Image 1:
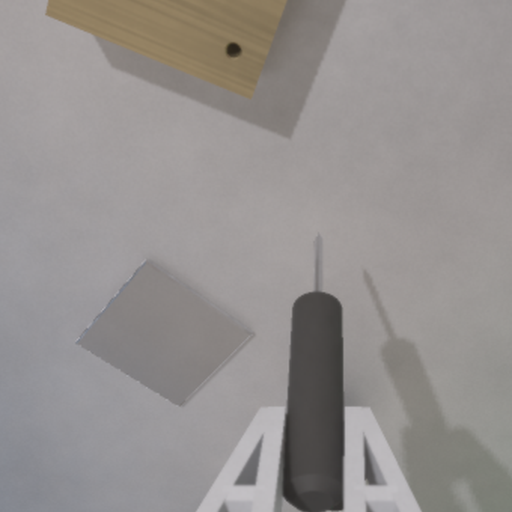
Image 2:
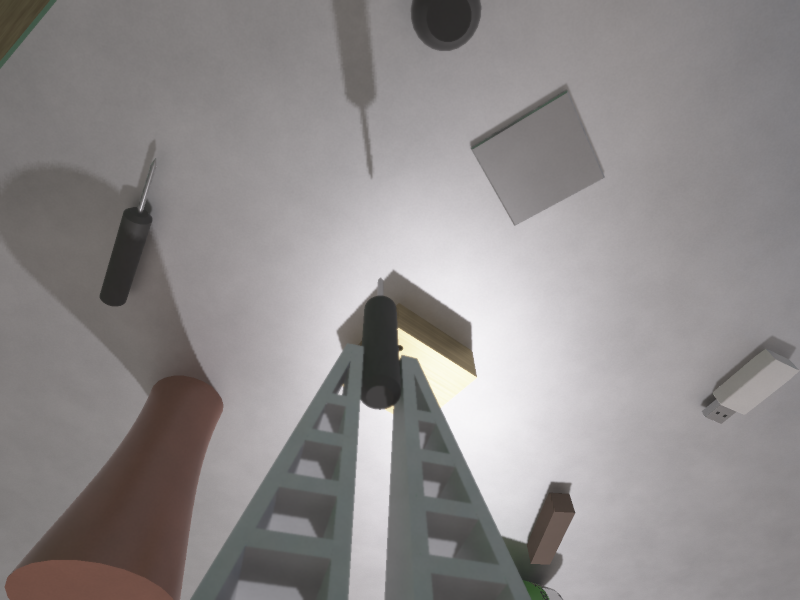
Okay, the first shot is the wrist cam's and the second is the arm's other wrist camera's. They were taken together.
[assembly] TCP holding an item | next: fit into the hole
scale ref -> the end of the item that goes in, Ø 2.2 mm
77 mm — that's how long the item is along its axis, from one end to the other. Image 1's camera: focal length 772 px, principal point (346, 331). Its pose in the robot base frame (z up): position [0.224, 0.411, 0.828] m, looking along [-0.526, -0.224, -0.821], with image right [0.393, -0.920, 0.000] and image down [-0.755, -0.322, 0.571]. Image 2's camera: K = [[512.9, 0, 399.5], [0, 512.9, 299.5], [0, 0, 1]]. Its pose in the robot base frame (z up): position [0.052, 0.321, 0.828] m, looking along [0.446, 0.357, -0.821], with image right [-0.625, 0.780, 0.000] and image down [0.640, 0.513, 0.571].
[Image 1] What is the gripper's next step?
Tilt the item's back end 3 degrees left and 9 degrees towards the camera, pivoting on its tip. Move the item 28 mm left and 35 mm towards the camera. Then slide it straight in.
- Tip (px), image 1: (319, 232)
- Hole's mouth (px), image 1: (233, 50)
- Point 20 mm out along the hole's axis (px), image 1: (221, 77)
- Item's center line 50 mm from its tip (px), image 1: (315, 385)
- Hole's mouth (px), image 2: (399, 348)
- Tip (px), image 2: (380, 277)
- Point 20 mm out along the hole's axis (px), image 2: (398, 378)
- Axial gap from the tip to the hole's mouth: 10 mm
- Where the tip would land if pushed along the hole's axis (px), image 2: (381, 264)
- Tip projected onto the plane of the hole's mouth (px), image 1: (320, 214)
